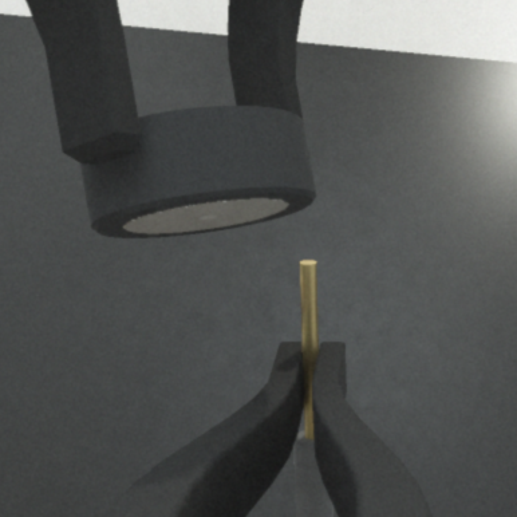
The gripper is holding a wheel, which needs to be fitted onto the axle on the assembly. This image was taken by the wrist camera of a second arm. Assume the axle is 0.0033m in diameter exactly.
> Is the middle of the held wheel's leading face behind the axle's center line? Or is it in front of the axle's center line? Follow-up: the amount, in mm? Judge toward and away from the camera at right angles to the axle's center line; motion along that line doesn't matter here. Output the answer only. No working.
in front, 11 mm

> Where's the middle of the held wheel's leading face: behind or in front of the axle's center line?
in front

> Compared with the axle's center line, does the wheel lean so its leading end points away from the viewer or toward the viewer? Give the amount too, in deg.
toward, 20 deg

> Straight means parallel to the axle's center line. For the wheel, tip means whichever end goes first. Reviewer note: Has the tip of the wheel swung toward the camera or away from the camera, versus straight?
The tip has swung 20° toward the camera.

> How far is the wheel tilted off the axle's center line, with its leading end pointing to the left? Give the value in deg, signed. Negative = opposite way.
-7
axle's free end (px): (308, 262)
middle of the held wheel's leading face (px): (207, 217)
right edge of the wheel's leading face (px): (317, 201)
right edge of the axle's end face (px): (316, 262)
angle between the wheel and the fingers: 0 deg
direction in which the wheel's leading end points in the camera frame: [0.17, 0.98, -0.02]
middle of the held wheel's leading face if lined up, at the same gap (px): (306, 202)
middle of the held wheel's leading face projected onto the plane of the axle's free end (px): (212, 282)
